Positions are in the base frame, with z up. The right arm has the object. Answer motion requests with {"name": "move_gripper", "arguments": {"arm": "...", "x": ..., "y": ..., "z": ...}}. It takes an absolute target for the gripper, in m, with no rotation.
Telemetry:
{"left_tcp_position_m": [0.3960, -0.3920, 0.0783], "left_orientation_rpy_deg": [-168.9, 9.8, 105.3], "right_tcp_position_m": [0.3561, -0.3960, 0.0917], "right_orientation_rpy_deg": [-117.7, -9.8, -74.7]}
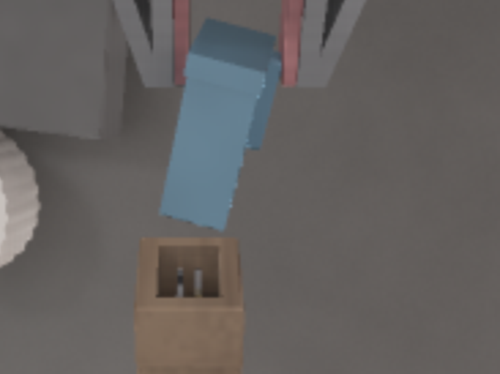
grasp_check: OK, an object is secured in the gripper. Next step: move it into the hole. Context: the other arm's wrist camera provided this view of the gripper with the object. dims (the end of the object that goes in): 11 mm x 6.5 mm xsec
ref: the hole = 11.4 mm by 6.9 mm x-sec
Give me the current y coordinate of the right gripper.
-0.3960 m
